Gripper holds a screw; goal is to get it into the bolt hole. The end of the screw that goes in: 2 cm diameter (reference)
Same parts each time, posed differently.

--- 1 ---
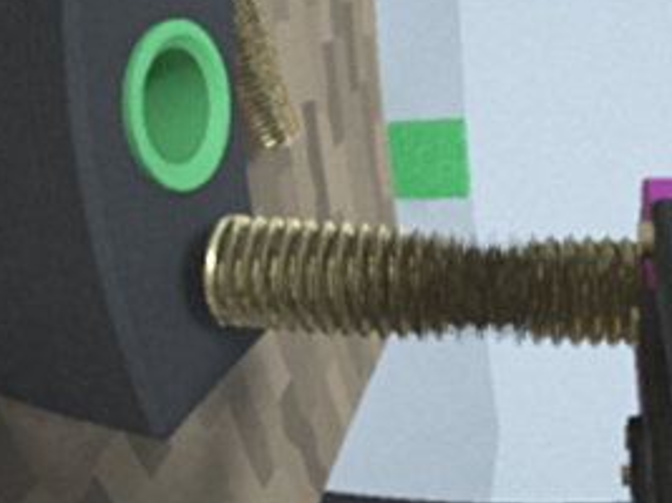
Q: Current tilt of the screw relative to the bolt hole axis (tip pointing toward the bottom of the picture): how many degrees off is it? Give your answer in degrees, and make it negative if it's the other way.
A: -4

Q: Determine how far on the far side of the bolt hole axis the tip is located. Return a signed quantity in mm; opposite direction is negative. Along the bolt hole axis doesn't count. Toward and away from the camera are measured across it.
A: 4.3

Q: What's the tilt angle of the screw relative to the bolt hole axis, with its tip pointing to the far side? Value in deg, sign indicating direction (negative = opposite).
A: -8
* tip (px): (226, 269)
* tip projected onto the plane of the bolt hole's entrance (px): (203, 268)

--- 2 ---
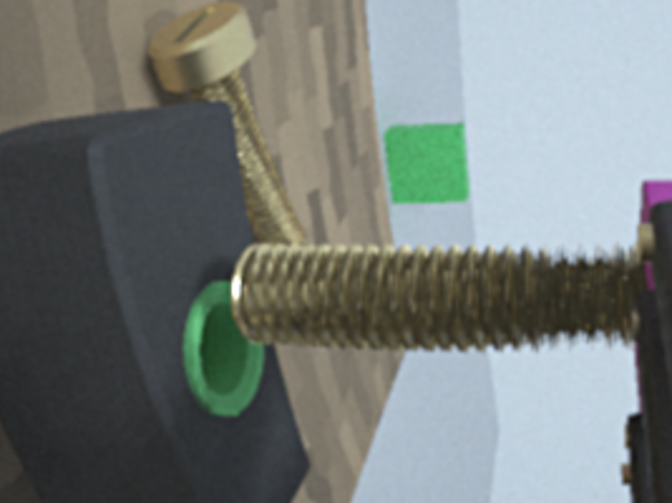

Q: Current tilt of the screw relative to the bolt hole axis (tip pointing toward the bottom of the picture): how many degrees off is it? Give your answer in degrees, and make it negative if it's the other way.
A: 0

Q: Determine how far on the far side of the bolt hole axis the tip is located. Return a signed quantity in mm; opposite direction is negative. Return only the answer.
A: -9.7

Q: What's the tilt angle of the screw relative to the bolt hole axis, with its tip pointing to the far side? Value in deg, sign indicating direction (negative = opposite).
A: 0
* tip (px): (255, 293)
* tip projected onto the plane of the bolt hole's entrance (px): (208, 290)

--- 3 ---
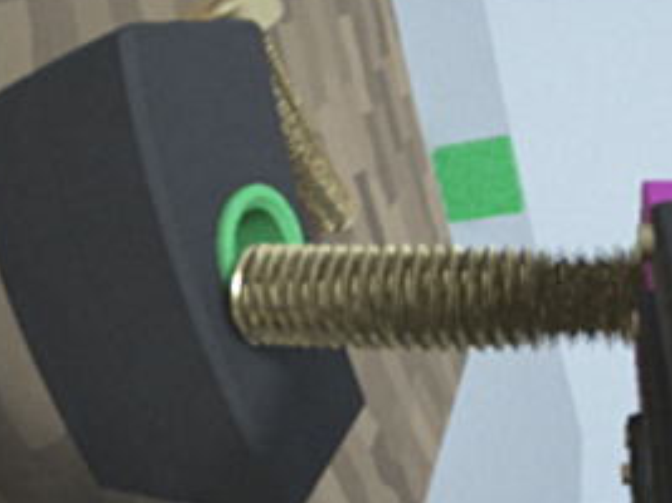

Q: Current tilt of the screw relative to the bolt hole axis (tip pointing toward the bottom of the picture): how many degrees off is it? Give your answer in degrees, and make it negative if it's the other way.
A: -7

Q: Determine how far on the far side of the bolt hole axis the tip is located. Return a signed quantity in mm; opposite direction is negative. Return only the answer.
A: -9.1

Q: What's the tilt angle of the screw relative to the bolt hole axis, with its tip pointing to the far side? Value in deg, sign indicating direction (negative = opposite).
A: -6
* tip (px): (255, 293)
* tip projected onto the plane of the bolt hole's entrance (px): (249, 293)
